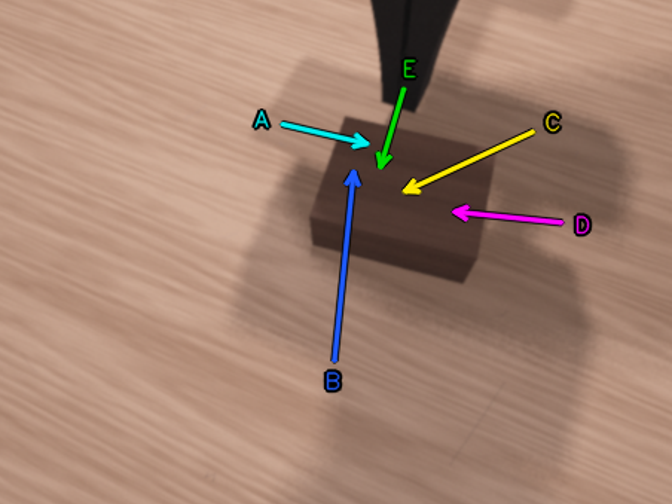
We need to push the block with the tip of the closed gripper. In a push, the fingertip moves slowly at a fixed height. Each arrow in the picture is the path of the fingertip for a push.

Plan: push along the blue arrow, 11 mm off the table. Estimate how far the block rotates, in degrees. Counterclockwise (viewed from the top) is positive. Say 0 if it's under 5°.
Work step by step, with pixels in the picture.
The push goes from (334, 360) to (353, 172).
In the picture, it goes mostly up.
The center of mass is at (403, 198).
The push's line passes left of the center of mass.
Pushing up, left of the center of mass, turns it clockwise.
Answer: -48
